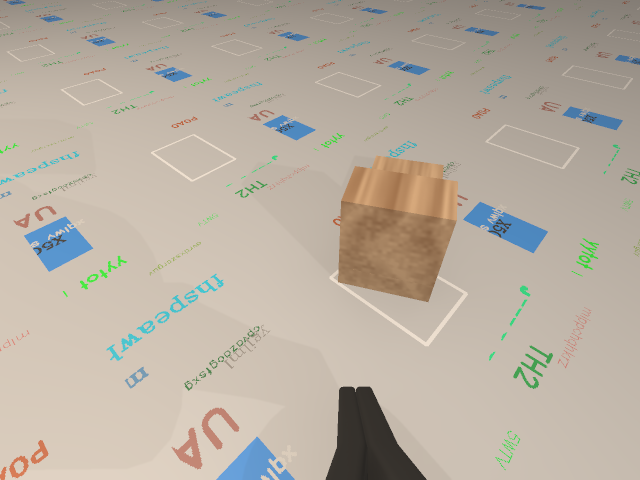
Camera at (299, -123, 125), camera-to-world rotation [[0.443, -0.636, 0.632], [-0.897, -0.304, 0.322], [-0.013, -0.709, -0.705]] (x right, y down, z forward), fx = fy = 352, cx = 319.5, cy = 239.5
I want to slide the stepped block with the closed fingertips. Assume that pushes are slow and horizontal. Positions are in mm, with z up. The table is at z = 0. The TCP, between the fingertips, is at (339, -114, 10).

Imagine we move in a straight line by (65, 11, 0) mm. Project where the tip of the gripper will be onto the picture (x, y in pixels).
(388, 258)

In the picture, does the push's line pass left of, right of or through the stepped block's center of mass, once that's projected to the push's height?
Through it

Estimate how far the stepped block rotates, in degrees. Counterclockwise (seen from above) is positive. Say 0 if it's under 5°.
0

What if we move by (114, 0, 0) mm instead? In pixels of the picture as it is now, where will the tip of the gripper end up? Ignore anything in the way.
(439, 201)

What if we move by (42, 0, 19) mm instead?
(404, 276)

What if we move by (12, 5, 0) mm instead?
(355, 367)

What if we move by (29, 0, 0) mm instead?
(385, 335)
